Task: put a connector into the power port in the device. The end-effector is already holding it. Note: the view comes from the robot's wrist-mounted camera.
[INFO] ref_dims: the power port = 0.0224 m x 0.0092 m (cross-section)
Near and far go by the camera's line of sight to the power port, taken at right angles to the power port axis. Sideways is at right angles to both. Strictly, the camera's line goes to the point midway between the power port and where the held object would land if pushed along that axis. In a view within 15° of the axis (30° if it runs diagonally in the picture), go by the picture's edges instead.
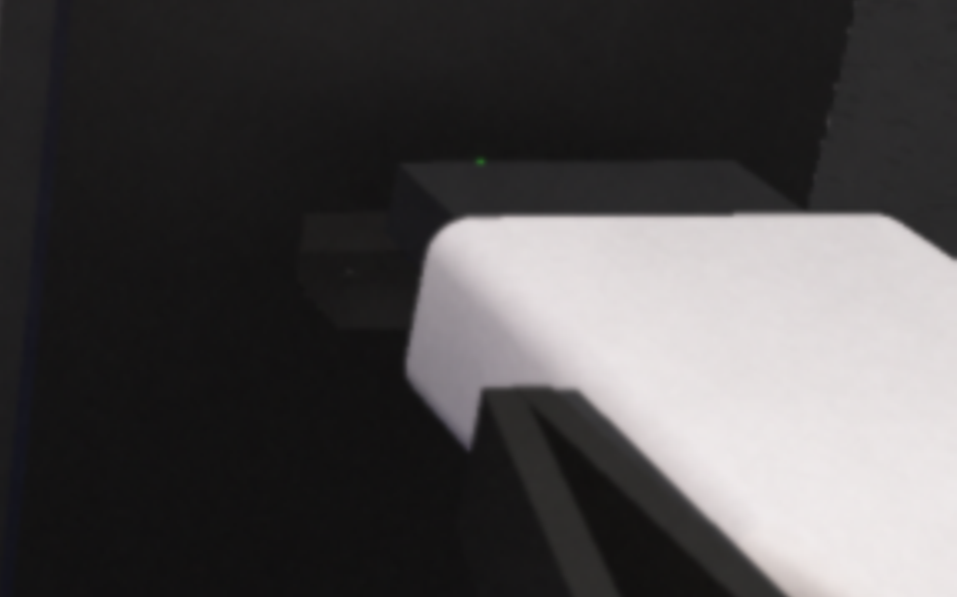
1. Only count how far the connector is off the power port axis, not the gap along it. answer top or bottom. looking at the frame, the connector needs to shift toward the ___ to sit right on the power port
bottom
